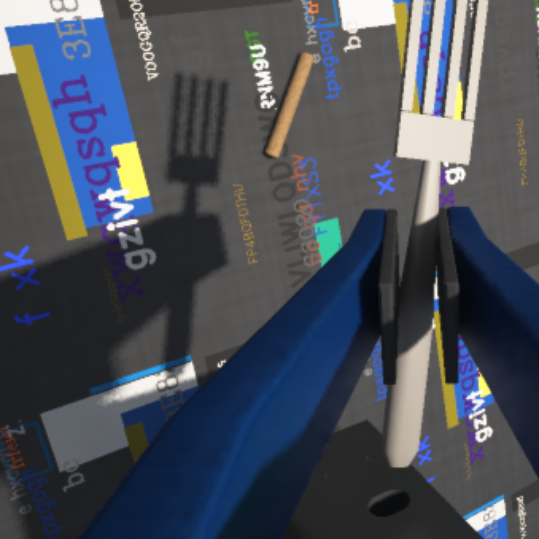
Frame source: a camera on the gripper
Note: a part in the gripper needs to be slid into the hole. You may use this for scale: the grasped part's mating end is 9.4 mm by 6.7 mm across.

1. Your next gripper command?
Swing the part's back end 12° to the left and 9° nearer to the camera, pivoting on its leading end. Turn it 7° anticlockwise, as seen from its back end. Shift the part 3.1 mm to the left and 2.6 mm nearer to the camera. Then slide it straight in.

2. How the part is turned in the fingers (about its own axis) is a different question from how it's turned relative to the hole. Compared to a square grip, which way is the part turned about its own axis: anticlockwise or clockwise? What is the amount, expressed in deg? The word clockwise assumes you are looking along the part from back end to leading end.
25° anticlockwise

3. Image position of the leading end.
x=398, y=463

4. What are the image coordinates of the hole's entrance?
x=389, y=502

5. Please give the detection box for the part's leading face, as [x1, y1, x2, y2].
[386, 458, 409, 467]

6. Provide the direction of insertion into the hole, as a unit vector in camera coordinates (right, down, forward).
[0.09, 0.96, 0.25]

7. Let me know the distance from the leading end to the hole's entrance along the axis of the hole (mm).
8.7

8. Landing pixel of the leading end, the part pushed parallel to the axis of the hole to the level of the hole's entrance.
x=401, y=493

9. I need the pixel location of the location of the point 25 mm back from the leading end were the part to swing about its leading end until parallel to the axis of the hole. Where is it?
x=388, y=369

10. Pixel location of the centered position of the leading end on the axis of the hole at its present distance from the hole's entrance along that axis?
x=385, y=471
